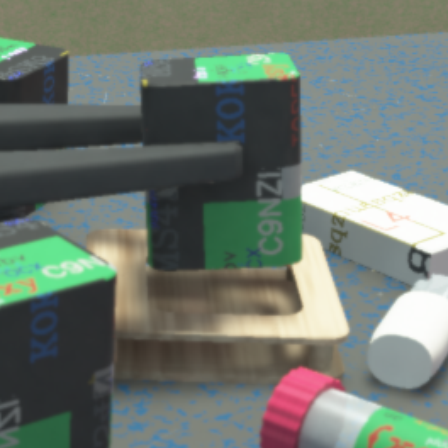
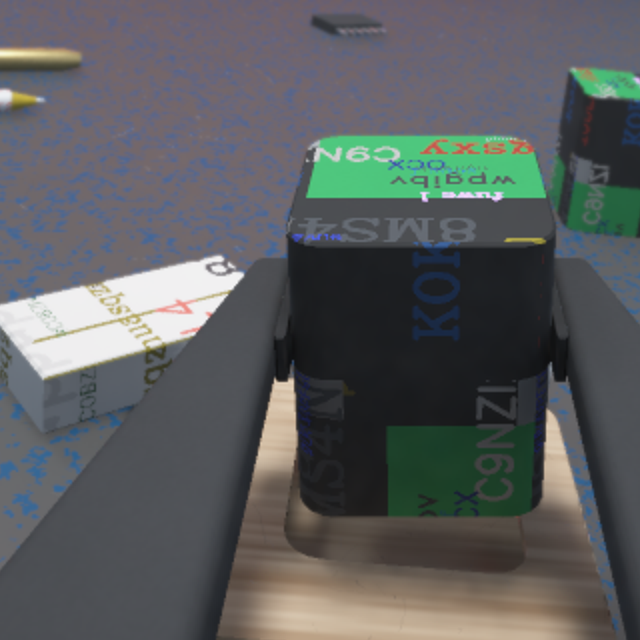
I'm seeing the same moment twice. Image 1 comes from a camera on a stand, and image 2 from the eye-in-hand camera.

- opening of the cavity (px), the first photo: (221, 281)
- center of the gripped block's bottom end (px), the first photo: (222, 248)
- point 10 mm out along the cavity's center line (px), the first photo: (224, 244)
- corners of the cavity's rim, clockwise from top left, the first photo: (145, 250), (289, 254), (306, 316), (148, 311)
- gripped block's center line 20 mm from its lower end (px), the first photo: (219, 166)
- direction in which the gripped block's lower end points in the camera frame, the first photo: [0.08, 0.96, 0.28]
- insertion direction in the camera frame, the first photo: [0.01, 0.91, 0.40]
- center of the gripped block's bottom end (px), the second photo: (421, 434)
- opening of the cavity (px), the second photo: (405, 483)
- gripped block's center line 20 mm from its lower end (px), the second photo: (421, 324)
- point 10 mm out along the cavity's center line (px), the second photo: (412, 428)
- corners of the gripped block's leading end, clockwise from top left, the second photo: (321, 367), (520, 367), (544, 517), (298, 517)
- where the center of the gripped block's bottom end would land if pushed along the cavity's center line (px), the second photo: (413, 486)
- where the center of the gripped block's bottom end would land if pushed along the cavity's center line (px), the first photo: (219, 284)

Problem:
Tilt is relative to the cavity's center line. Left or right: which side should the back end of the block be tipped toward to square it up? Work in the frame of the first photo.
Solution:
Right

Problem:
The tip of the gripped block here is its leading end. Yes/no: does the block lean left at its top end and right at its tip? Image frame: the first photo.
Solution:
yes

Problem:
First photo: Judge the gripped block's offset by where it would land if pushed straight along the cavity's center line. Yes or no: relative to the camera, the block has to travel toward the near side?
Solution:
No

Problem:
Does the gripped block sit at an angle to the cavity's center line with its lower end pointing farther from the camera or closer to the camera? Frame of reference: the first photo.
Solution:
closer

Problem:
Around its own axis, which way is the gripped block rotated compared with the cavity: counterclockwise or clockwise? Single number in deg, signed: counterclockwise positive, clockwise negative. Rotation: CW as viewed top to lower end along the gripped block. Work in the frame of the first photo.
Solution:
-1

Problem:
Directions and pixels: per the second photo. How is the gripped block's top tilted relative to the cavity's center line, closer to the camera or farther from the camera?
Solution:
closer

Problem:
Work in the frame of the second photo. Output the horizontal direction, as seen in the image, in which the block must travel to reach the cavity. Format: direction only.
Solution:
left

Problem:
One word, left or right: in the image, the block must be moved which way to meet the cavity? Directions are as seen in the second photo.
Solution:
left
